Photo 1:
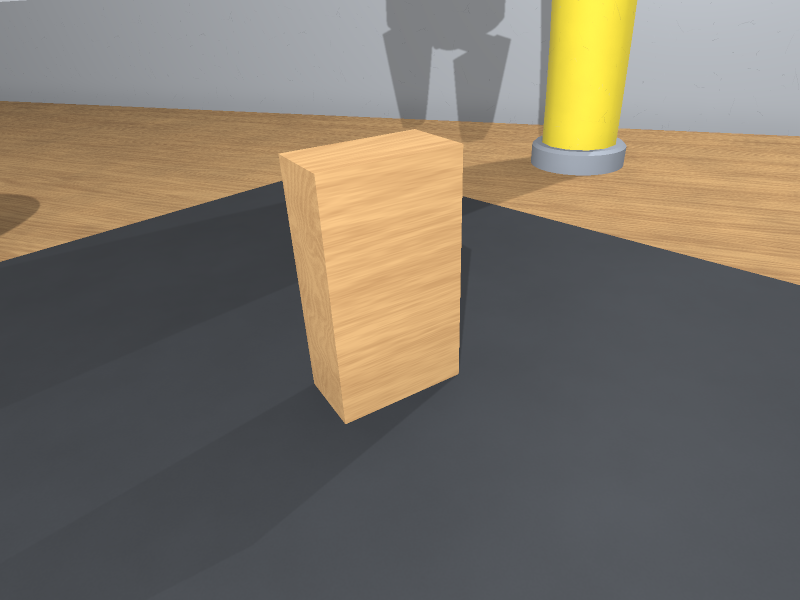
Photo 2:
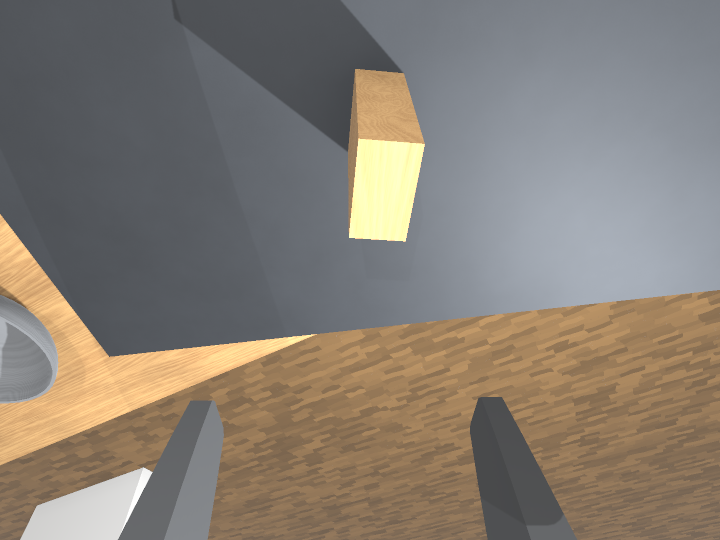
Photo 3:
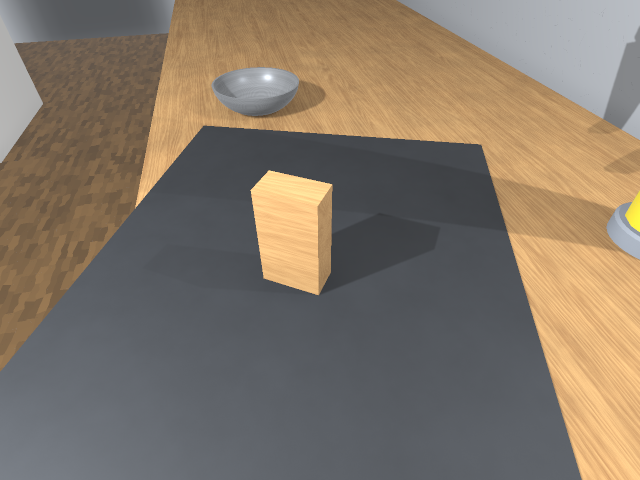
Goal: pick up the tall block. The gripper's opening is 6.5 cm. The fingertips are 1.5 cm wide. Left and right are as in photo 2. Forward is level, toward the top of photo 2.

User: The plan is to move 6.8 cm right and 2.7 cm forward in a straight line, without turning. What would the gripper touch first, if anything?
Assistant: Nothing
